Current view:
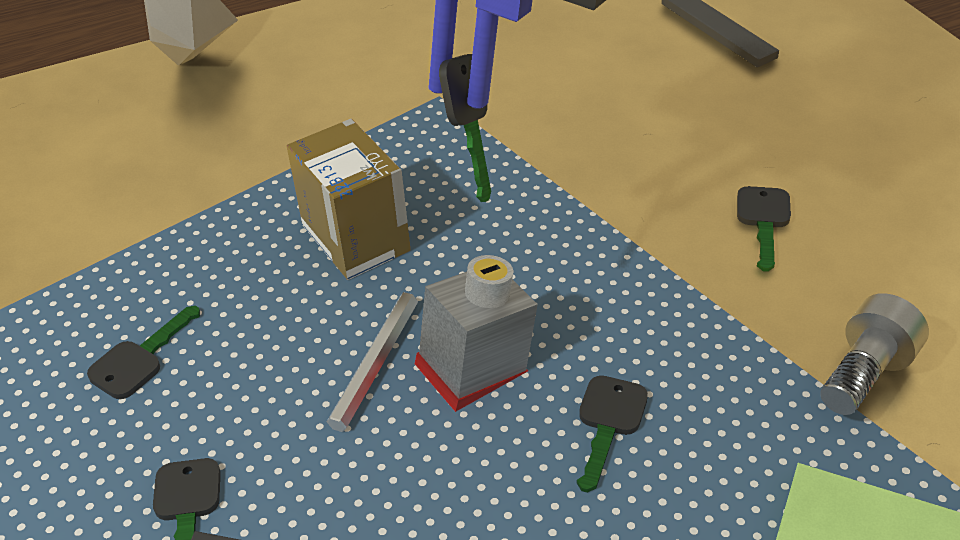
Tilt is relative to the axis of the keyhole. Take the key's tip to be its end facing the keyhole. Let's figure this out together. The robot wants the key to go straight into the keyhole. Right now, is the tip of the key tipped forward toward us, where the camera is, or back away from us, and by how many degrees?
Forward toward us, 24 degrees.

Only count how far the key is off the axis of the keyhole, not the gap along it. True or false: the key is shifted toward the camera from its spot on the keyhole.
False

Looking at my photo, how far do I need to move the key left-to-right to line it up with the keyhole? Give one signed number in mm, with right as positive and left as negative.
+5.7 mm

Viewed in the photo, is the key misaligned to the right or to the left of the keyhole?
Left

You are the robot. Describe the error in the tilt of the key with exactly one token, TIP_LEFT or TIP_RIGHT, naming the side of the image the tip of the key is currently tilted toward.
TIP_RIGHT
